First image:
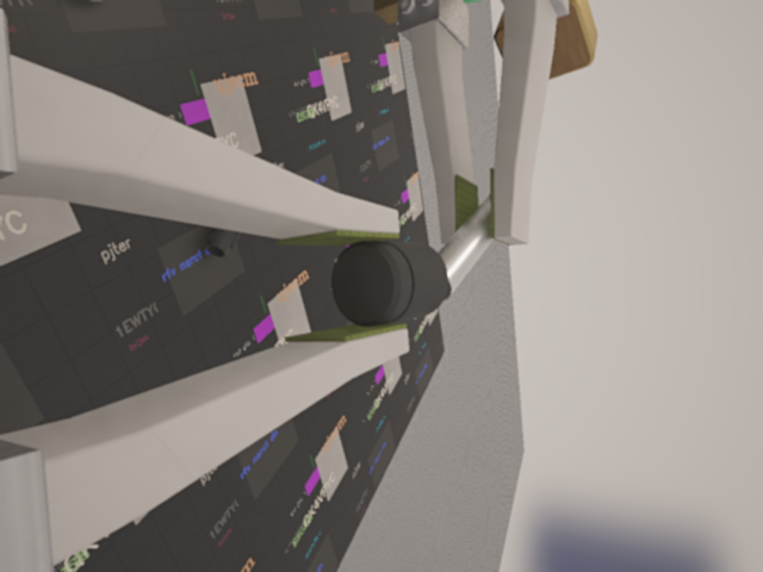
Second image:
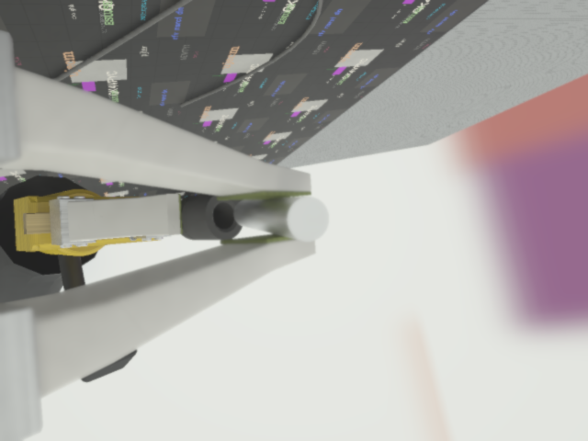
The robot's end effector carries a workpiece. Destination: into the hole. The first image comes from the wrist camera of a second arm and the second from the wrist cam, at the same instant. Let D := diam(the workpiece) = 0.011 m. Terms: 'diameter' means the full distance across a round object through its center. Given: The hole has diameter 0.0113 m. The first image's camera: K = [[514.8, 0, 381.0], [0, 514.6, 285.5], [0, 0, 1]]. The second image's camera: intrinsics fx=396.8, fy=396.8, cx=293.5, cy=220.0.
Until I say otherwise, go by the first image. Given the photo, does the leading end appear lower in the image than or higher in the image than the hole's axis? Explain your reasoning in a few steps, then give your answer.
Leading end at [434, 285], hole at [415, 279]
Gap along the axis ≈ 11.1 mm
Pushed straight in, it lands at [414, 287]
Its miss has a component of 7.3 px toward the bottom of the picture
Scale that way ≈ 3.71 px/mm
Offset = 7.3 / 3.71 = 2.0 mm
Final answer: lower

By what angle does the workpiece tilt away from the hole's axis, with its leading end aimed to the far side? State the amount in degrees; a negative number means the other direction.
3

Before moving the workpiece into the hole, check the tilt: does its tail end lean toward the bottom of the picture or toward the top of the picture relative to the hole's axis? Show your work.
Leading end at [434, 285]
30 mm back along its center line: [473, 237]
If it were straight, that would be at [477, 280]
The difference has a component of 42.6 px toward the top of the picture
At about 3.01 px/mm, that's 42.6 / 3.01 = 14.2 mm
Its tail end leans asin(14.2 / 30) = 28° that way, so its leading end points toward the bottom of the picture
Final answer: up
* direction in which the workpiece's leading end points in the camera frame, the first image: [-0.50, 0.52, -0.69]
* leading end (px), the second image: [247, 213]
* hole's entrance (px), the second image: [225, 215]
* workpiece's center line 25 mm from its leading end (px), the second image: [264, 214]
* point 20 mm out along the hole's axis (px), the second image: [258, 213]
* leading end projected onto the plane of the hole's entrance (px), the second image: [229, 214]
